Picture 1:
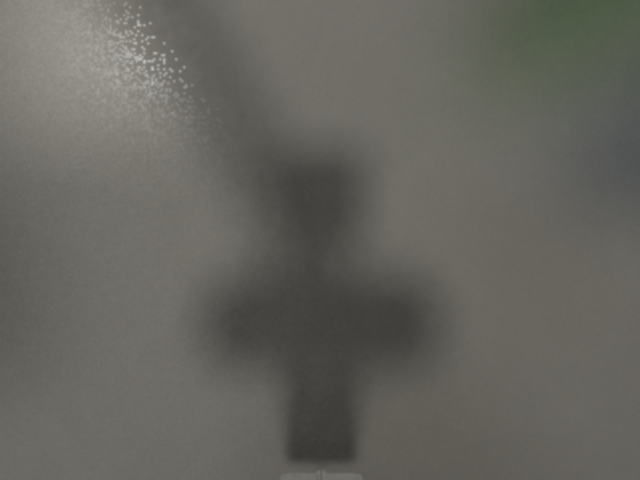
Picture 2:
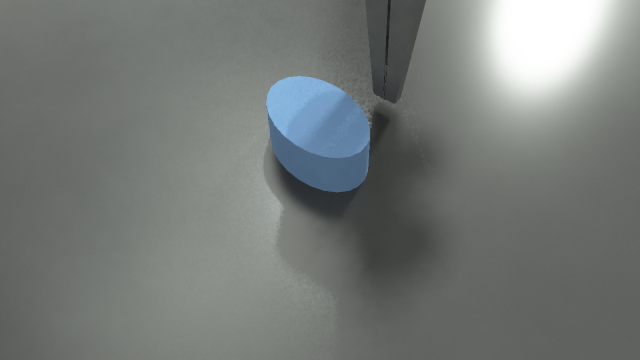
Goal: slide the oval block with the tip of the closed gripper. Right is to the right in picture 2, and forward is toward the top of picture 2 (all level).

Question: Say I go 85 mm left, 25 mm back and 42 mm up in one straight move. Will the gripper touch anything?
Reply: Yes.
